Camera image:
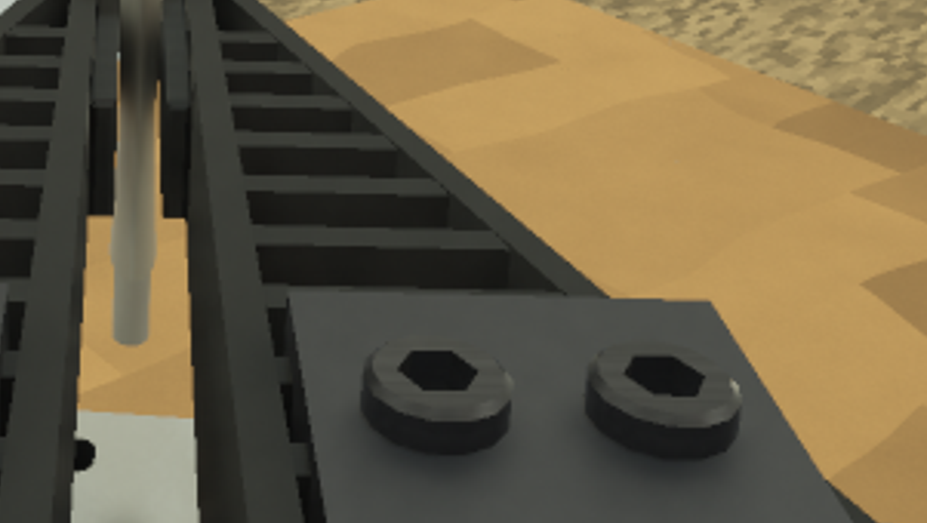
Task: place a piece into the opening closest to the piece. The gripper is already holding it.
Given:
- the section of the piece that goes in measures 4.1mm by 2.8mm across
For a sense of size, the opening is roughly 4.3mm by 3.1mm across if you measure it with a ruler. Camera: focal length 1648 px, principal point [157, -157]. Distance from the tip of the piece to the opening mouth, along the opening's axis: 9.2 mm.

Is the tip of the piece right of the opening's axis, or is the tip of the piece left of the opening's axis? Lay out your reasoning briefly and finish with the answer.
Tip at [130, 332], opening at [75, 454]
Gap along the axis ≈ 9.2 mm
Pushed straight in, it lands at [127, 436]
Its miss has a component of 51.4 px right
Scale that way ≈ 12.84 px/mm
Offset = 51.4 / 12.84 = 4.0 mm
Answer: right
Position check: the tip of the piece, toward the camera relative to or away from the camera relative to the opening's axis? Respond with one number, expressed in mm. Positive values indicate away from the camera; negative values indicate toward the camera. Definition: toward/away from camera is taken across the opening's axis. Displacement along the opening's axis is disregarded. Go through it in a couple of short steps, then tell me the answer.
Tip at [130, 332], opening at [75, 454]
Gap along the axis ≈ 9.2 mm
Pushed straight in, it lands at [127, 436]
Its miss has a component of 18.9 px away from the camera
Scale that way ≈ 7.8 px/mm
Offset = 18.9 / 7.8 = 2.4 mm
Answer: +2.4
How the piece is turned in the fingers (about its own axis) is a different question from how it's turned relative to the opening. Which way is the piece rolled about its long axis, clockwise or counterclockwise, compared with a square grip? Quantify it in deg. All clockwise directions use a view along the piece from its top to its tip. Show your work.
Across its tip, its midline runs from [112, 331] to [148, 332]
Square in the fingers, that would run from [112, 331] to [148, 332]
So it's rolled about 0°
Answer: 0°
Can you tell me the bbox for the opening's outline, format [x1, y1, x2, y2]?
[54, 438, 96, 471]
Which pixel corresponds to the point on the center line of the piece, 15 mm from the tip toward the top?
[136, 154]
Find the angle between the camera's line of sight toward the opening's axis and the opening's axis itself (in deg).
55
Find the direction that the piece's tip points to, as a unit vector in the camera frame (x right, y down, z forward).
[-0.03, 0.97, 0.25]
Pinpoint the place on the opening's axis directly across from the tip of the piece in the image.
[77, 348]
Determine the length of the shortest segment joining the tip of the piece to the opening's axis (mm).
4.7
